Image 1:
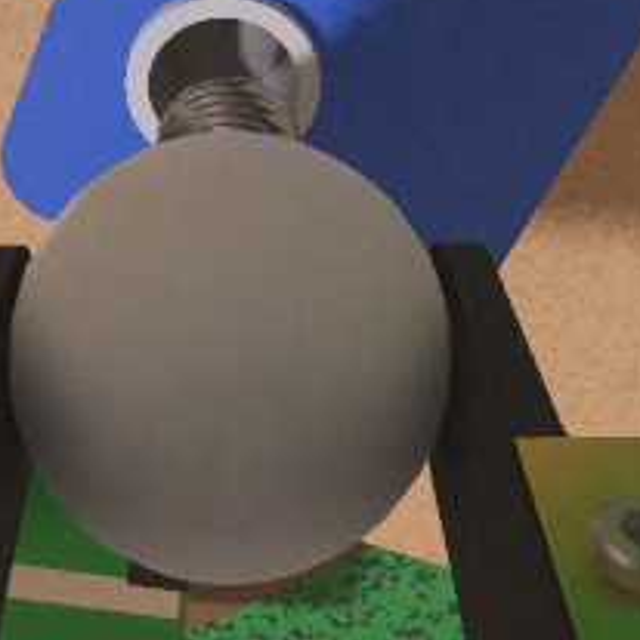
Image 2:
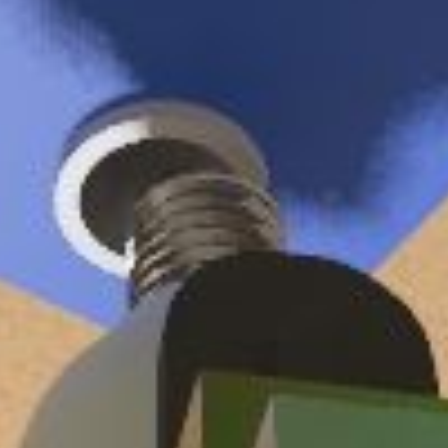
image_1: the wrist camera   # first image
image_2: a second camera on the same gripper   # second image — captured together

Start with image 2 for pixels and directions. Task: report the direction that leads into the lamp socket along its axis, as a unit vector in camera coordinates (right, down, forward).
[0.01, -0.75, 0.66]

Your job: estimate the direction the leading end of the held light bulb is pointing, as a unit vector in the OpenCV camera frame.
[0.01, -0.74, 0.67]

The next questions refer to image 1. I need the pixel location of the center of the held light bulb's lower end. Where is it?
(228, 138)

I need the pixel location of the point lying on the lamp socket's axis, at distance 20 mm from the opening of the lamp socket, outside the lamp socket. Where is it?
(222, 194)

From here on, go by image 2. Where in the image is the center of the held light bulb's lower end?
(207, 227)

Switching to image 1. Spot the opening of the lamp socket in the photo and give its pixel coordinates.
(223, 87)

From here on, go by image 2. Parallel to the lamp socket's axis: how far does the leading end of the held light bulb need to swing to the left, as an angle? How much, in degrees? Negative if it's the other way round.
0

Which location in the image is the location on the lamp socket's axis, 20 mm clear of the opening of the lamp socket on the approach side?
(162, 365)

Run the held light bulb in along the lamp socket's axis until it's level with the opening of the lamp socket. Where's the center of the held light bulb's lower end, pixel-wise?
(206, 204)

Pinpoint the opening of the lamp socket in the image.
(161, 203)

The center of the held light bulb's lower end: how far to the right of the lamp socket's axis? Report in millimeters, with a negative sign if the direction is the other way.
4.0

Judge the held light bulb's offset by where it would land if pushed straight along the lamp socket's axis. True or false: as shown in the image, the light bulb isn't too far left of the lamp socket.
True

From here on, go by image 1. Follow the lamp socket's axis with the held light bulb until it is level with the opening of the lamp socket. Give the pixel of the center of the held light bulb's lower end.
(228, 123)

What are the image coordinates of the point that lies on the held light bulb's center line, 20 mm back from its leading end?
(230, 254)
